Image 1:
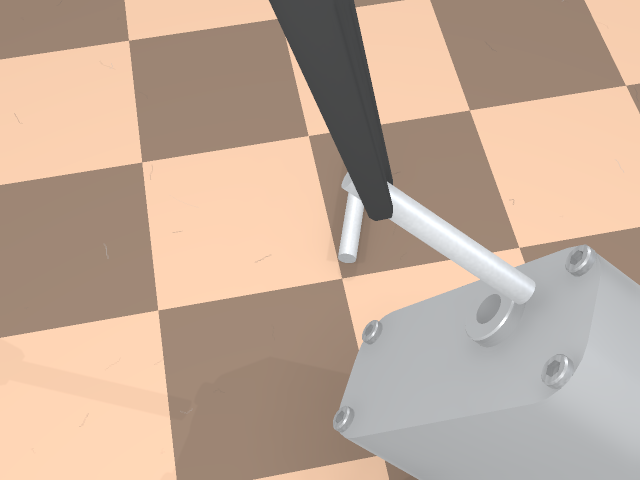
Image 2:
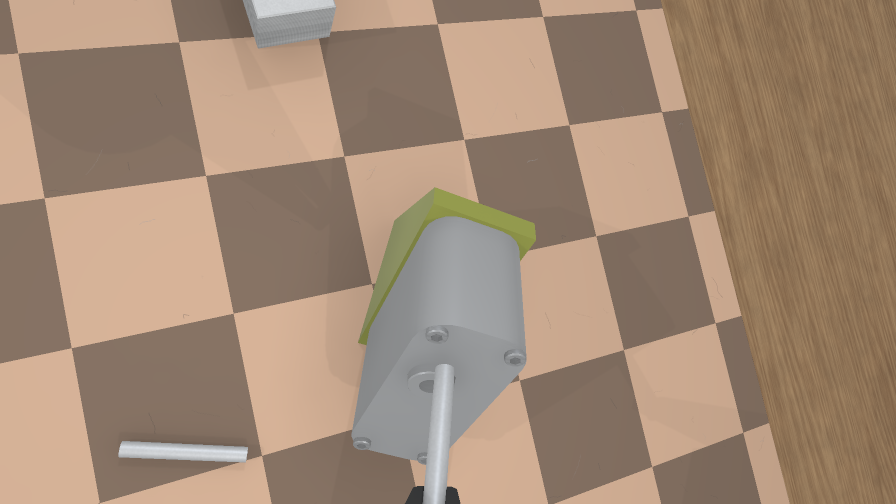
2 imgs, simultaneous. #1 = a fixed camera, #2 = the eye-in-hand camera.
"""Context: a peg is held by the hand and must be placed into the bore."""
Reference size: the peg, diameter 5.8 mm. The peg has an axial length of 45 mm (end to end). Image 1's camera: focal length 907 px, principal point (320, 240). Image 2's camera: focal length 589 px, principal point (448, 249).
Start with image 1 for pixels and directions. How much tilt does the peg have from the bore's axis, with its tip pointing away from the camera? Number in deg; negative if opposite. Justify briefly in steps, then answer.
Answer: Tip at (525, 292)
30 mm back along its center line: (412, 216)
If it were straight, that would be at (416, 215)
The difference has a component of 2.7 px farther from the camera
At about 2.12 px/mm, that's 2.7 / 2.12 = 1.3 mm
Its back end leans asin(1.3 / 30) = 2° that way, so its tip points closer to the camera
Final answer: -2
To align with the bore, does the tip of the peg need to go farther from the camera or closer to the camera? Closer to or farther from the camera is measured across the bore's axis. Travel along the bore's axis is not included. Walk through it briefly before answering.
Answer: Image 1: tip at (525, 292), bore at (488, 308)
Image 2: tip at (444, 369), bore at (430, 386)
Let g be the gap along the axis, d the offset away from image 1's camera, and s the offset downward in image 1
s ≈ -7.3 mm
In image 1 it looks -4.2 mm out along the axis: 0.85 g + 0.52 d + 0.01 s = -4.2
In image 2 it looks 3.9 mm across the axis (right is positive): -0.83 d + 0.56 s = 3.9
Solving: g = 1.0 mm, d = -9.6 mm
Final answer: farther
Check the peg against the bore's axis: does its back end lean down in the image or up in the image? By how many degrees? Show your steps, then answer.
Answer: Tip at (525, 292)
30 mm back along its center line: (412, 216)
If it were straight, that would be at (416, 215)
The difference has a component of 3.0 px down in the image
At about 5.15 px/mm, that's 3.0 / 5.15 = 0.6 mm
Its back end leans asin(0.6 / 30) = 1° that way, so its tip points up in the image
Final answer: down, 1 deg
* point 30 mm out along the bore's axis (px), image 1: (383, 237)
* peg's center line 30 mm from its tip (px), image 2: (437, 467)
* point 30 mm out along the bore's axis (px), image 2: (424, 479)
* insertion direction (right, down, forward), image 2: [0.04, -0.70, 0.72]
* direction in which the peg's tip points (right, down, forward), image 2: [0.07, -0.72, 0.69]
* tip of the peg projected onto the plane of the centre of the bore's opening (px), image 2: (445, 366)
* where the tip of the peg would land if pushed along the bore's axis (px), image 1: (528, 294)
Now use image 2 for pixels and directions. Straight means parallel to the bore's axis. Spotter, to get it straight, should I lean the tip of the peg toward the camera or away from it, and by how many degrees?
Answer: Away from the camera, 2°
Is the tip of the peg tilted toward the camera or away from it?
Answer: toward
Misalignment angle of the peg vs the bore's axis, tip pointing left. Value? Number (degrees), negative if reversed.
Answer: -1
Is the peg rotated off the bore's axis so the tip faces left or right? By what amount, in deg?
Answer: right, 1 deg
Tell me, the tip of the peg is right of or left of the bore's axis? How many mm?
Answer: right, 4.0 mm
